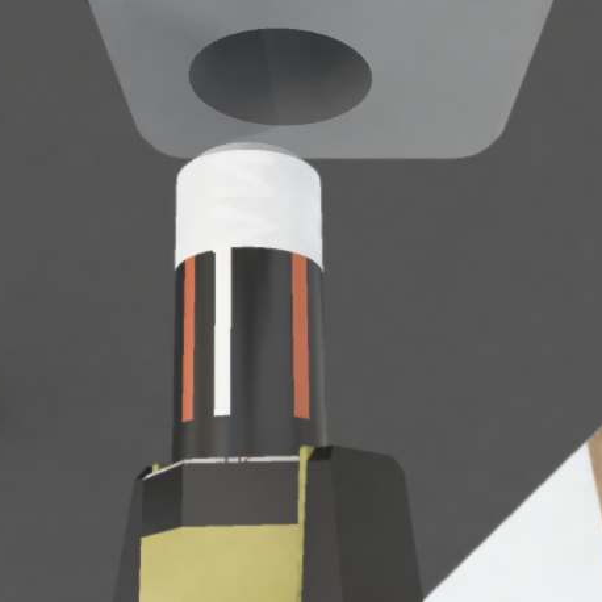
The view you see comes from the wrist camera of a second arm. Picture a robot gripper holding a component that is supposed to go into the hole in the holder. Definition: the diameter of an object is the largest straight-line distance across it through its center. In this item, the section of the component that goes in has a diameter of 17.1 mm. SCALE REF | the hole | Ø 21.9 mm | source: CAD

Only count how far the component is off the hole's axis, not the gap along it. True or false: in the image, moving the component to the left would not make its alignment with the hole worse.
False
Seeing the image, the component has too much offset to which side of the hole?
The left
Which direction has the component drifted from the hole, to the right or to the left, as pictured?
It has drifted to the left.
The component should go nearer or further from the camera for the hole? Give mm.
Nearer, 3.8 mm.
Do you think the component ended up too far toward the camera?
No
